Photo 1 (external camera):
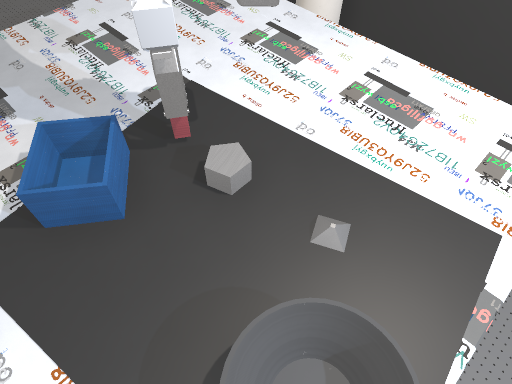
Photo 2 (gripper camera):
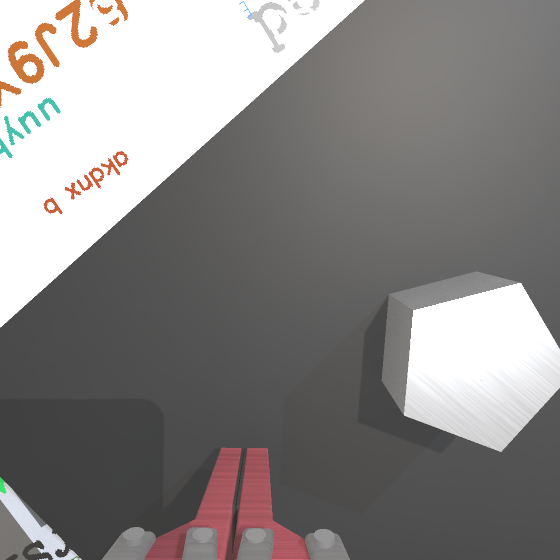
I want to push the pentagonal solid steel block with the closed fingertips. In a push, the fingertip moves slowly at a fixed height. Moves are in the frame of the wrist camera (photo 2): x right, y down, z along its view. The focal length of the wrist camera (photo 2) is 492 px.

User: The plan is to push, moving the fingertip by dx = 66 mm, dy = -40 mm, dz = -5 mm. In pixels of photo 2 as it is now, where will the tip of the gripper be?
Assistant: (456, 352)

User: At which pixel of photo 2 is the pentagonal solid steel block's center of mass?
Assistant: (462, 353)

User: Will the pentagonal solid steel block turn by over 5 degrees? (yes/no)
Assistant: no
